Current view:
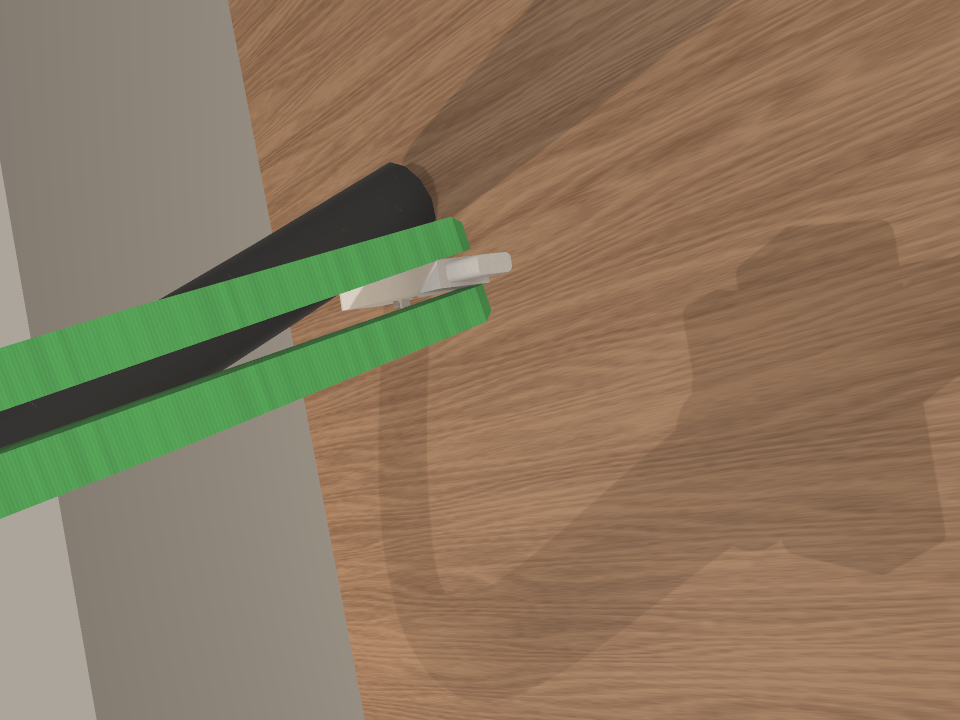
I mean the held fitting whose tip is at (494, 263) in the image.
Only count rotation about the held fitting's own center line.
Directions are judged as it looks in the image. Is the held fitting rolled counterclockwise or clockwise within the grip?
clockwise
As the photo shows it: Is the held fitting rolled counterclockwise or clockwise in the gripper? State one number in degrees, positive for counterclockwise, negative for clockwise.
-12
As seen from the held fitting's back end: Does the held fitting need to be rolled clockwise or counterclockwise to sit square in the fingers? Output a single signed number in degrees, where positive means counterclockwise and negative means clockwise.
-12
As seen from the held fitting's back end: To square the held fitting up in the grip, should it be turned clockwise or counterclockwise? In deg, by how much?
clockwise, 12 degrees
